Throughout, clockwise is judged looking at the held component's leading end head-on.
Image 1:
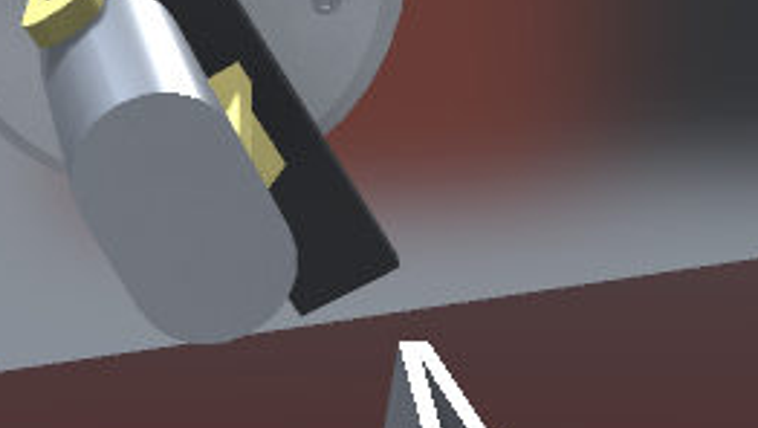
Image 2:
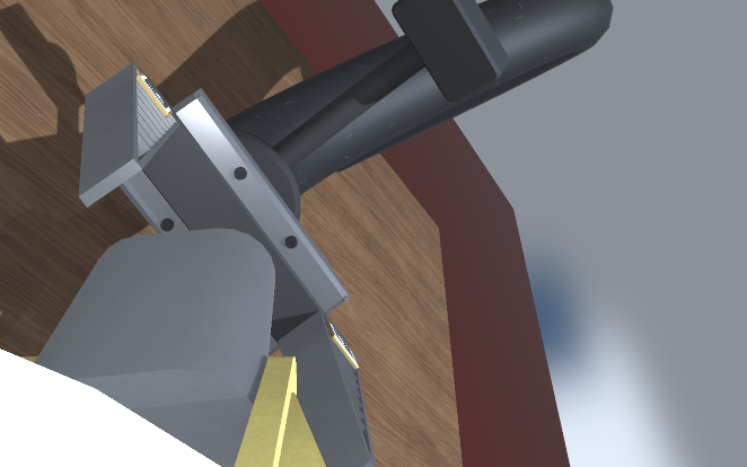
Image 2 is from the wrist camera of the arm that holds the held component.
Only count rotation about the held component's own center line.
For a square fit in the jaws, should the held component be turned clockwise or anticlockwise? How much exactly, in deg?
Anticlockwise, 4°
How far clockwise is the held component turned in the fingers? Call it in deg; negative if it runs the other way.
+4
